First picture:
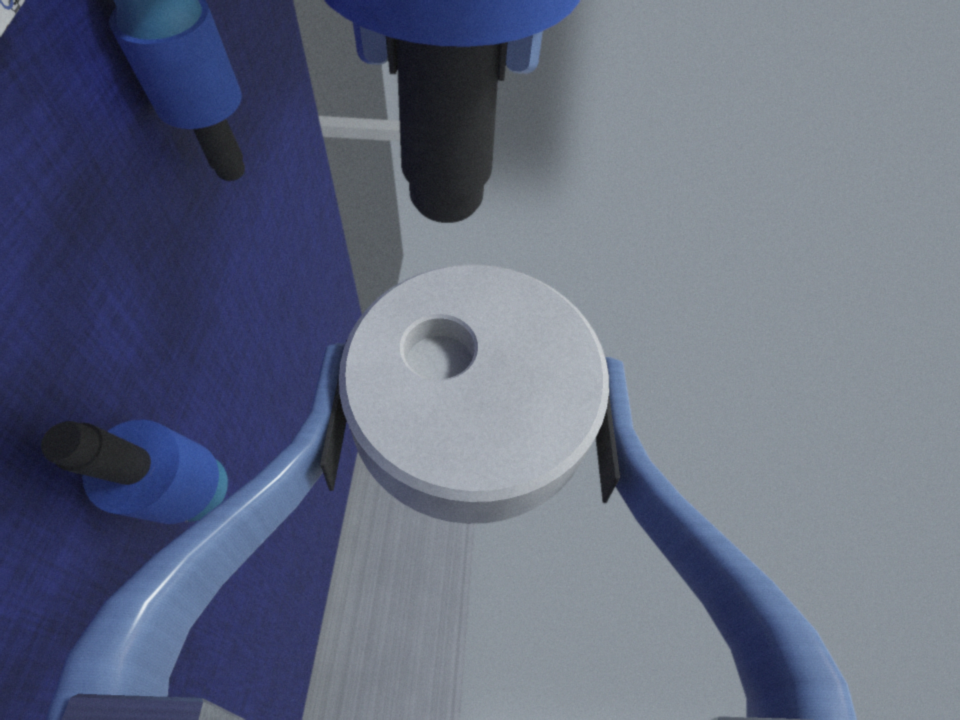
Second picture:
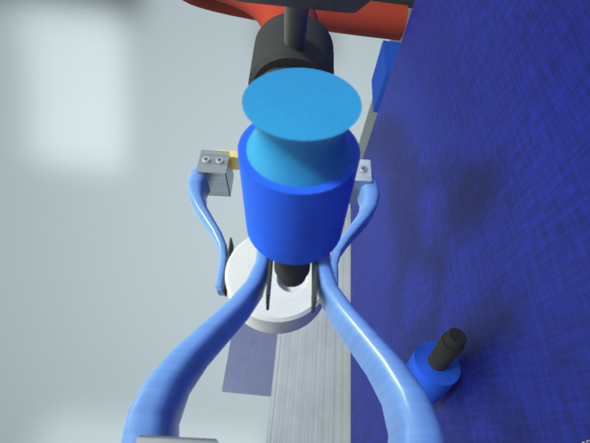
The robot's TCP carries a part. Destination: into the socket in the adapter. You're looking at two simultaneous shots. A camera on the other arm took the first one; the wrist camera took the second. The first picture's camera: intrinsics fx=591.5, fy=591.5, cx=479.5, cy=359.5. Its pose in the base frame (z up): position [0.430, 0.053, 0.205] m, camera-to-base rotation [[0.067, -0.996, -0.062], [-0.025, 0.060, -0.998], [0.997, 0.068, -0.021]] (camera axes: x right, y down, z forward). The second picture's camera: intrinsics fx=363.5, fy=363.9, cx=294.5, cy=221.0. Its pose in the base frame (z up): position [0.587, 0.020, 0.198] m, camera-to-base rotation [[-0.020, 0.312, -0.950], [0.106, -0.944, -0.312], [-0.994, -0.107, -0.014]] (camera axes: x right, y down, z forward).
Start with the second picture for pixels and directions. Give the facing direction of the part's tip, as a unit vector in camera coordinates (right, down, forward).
[-0.04, 0.60, 0.80]

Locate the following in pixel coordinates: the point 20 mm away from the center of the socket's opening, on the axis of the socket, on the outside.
(293, 256)

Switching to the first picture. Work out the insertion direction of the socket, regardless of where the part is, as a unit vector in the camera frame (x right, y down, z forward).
[-0.05, 0.50, 0.86]

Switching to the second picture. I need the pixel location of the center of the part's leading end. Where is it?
(291, 275)

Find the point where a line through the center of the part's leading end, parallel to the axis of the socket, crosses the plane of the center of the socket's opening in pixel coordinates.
(289, 303)

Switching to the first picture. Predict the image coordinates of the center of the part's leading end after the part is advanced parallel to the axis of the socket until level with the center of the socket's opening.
(446, 292)

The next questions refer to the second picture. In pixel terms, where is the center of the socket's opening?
(292, 278)

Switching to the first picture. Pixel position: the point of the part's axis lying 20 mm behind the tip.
(447, 93)

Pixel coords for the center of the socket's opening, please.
(439, 346)

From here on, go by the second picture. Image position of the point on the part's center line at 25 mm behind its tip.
(293, 241)

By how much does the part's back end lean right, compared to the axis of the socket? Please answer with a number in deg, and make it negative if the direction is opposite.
0

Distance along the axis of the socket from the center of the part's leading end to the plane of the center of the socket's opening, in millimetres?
26.4 mm

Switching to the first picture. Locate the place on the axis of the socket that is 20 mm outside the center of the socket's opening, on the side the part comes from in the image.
(437, 284)

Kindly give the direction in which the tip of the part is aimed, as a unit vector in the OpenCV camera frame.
[-0.06, 0.52, 0.85]

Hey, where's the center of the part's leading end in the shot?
(446, 199)

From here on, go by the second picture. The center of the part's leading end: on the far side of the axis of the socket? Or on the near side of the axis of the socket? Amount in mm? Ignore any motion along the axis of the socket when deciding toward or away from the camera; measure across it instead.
near side, 13.1 mm

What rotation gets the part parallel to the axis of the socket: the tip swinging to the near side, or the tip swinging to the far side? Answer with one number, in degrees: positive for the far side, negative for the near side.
-1
